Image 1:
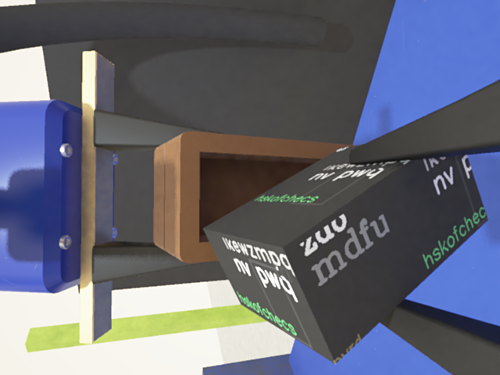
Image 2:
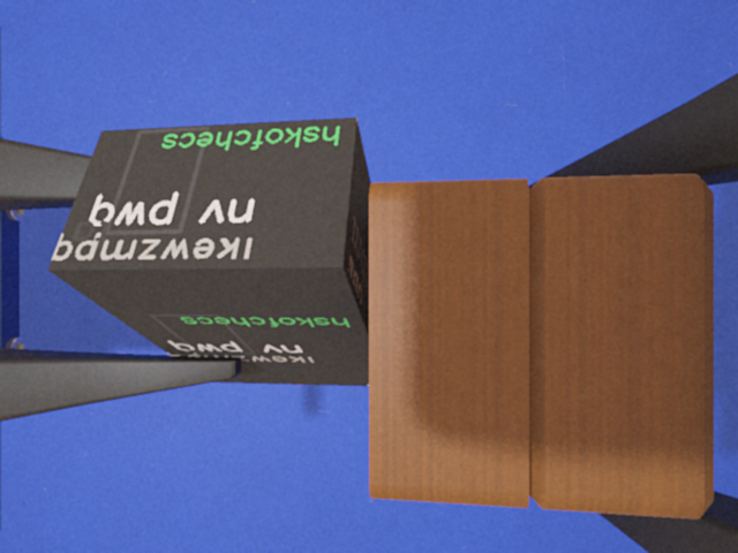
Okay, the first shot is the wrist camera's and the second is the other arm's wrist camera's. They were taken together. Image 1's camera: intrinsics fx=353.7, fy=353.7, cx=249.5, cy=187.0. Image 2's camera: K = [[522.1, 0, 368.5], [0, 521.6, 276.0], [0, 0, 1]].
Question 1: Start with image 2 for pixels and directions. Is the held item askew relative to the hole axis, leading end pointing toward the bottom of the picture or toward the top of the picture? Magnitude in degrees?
0 degrees
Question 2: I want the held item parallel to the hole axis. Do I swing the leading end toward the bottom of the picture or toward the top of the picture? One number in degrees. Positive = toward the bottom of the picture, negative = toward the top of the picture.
0
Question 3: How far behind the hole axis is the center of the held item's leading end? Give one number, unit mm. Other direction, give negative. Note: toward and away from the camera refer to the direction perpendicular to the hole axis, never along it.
1.6
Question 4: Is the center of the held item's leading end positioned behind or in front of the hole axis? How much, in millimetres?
1.6 mm behind
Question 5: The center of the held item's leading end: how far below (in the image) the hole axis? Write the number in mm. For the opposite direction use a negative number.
-7.6
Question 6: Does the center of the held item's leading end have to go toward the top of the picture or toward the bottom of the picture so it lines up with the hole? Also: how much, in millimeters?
7.6 mm down
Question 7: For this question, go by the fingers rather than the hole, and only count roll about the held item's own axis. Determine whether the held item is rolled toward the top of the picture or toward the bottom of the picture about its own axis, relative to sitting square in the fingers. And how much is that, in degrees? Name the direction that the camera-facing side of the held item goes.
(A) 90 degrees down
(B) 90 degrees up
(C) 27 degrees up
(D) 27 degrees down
C
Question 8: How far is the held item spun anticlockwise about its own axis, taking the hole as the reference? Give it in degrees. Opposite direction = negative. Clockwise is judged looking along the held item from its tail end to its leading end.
27
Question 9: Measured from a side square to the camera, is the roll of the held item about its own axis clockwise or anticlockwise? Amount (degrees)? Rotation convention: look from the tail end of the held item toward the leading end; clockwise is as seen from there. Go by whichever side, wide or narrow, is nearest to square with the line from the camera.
27 degrees anticlockwise
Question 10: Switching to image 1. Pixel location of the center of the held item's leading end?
(294, 220)
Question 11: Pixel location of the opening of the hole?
(282, 196)
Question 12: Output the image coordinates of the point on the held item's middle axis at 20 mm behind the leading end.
(334, 224)
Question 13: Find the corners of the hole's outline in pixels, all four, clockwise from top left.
(199, 151), (348, 160), (348, 233), (199, 242)
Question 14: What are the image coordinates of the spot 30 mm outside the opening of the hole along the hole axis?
(343, 197)
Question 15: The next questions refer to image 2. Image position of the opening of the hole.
(396, 318)
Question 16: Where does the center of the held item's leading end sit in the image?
(375, 278)
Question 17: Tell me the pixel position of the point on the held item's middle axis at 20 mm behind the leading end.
(274, 278)
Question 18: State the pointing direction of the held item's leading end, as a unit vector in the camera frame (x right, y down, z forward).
[0.99, -0.01, -0.15]
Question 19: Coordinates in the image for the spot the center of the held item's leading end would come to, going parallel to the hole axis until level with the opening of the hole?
(397, 278)
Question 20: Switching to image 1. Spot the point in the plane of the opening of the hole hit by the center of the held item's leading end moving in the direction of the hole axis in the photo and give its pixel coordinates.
(287, 219)
